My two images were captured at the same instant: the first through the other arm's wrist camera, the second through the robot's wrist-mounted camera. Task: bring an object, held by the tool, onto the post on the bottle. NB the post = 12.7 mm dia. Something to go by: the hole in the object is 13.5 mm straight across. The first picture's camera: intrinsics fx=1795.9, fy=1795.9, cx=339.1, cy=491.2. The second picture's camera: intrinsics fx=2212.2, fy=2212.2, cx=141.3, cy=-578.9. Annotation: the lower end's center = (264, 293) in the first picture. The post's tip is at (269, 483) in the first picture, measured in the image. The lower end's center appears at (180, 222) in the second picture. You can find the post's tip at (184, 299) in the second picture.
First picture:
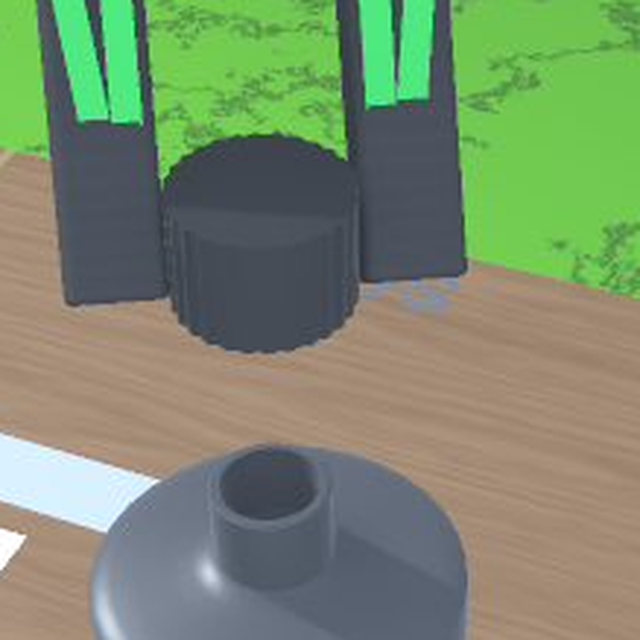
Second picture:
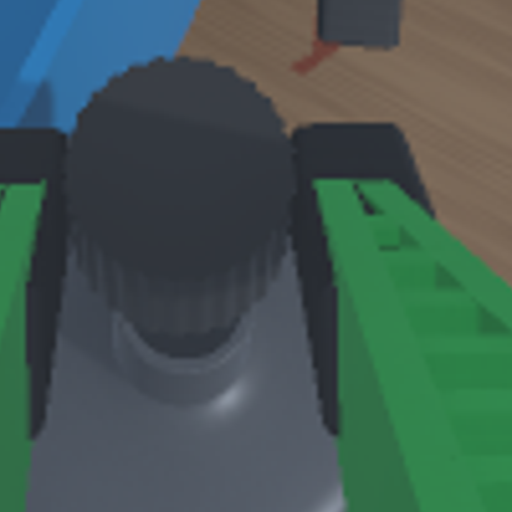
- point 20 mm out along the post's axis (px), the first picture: (255, 332)
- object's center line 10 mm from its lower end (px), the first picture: (261, 205)
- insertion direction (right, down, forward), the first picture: [0.04, 0.71, 0.70]
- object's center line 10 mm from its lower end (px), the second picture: (179, 174)
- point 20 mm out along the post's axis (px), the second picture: (192, 214)
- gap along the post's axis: 2.31 cm
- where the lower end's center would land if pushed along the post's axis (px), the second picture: (171, 320)
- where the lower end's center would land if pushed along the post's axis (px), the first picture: (279, 469)
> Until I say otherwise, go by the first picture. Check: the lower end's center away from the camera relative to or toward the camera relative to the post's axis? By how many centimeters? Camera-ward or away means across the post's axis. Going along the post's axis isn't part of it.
0.19 cm away
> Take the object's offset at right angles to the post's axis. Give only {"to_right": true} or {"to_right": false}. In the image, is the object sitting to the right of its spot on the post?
{"to_right": true}
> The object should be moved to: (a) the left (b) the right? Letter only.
a
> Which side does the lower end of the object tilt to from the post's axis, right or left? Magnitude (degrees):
2.2° left
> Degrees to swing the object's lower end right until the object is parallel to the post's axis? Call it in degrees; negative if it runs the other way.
2.2
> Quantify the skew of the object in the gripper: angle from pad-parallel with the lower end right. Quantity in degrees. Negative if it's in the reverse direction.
0.0
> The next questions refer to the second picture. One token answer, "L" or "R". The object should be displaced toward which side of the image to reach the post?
R
